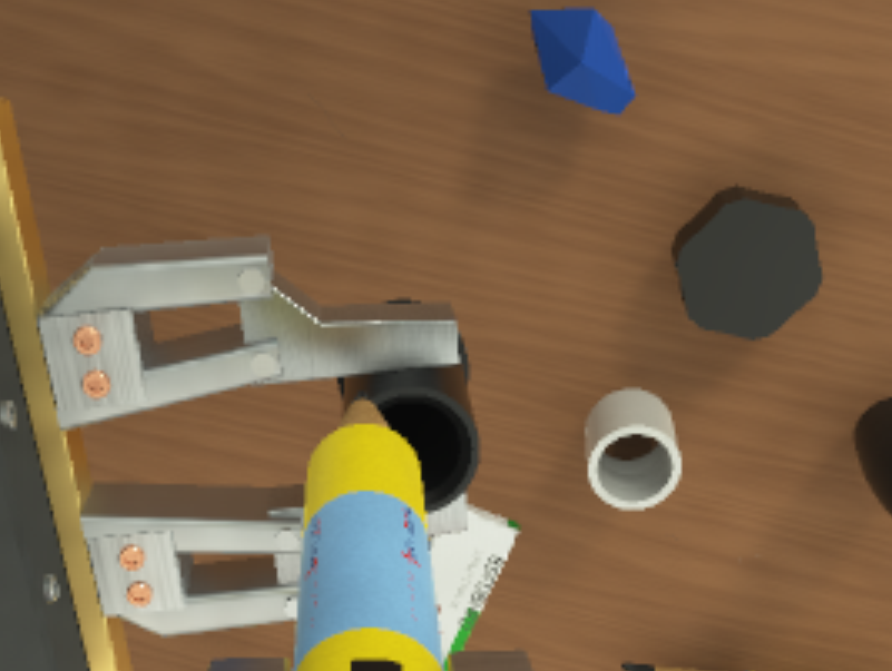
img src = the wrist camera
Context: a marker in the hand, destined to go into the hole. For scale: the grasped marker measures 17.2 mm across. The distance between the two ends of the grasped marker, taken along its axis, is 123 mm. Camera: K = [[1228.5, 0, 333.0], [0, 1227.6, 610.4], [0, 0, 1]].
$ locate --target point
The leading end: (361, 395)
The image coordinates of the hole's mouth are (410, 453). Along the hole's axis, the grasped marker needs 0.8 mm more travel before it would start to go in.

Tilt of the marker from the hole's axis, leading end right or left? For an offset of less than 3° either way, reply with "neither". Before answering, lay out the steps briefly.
Leading end at (361, 395)
50 mm back along its center line: (364, 522)
If it were straight, that would be at (362, 515)
The difference has a component of 1.9 px right
At about 7.11 px/mm, that's 1.9 / 7.11 = 0.3 mm
Its back end leans asin(0.3 / 50) = 0° that way
=> neither

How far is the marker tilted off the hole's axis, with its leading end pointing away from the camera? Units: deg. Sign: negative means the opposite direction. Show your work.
If it were straight, the marker would be seen about 19° from end-on
It's seen about 21° from end-on
Its back end leans 21 - 19 = 2° away from the camera, so its leading end points towards the camera
=> -2

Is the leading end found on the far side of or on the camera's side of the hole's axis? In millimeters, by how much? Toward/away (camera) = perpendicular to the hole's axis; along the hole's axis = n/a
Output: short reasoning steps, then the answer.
Leading end at (361, 395), hole at (410, 453)
Gap along the axis ≈ 0.8 mm
Pushed straight in, it lands at (361, 393)
Its miss has a component of 62.1 px towards the camera
Scale that way ≈ 5.29 px/mm
Offset = 62.1 / 5.29 = 11.7 mm
=> camera's side, 11.7 mm

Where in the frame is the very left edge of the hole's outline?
(360, 456)

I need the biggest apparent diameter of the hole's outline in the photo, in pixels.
101 px

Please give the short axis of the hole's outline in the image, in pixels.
93 px

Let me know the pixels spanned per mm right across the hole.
5.5

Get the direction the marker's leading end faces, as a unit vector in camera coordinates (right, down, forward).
[0.01, -0.51, 0.86]
